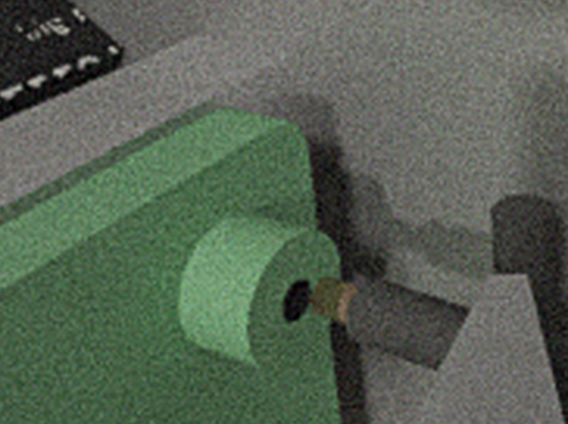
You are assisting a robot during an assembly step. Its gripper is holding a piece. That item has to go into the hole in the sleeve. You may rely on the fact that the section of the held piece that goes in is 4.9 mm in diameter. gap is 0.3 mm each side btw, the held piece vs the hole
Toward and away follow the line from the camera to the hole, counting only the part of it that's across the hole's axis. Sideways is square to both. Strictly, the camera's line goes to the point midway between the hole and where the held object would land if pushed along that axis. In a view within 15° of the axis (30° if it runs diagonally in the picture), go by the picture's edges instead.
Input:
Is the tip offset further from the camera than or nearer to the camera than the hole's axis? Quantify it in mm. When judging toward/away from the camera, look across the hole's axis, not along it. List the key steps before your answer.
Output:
Tip at (322, 294), hole at (296, 300)
Gap along the axis ≈ 2.0 mm
Pushed straight in, it lands at (309, 290)
Its miss has a component of 8.3 px further from the camera
Scale that way ≈ 4.5 px/mm
Offset = 8.3 / 4.5 = 1.8 mm
So: Further, 1.8 mm
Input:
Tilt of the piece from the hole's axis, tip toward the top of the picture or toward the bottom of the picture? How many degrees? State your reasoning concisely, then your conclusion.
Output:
Tip at (322, 294)
30 mm back along its center line: (534, 366)
If it were straight, that would be at (535, 360)
The difference has a component of 6.1 px toward the bottom of the picture
At about 9.03 px/mm, that's 6.1 / 9.03 = 0.7 mm
Its back end leans asin(0.7 / 30) = 1° that way, so its tip points toward the top of the picture
So: Up, 1 degree
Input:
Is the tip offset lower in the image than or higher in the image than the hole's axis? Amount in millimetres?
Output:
Higher, 1.6 mm
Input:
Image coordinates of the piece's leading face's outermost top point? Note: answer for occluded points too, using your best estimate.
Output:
(329, 276)
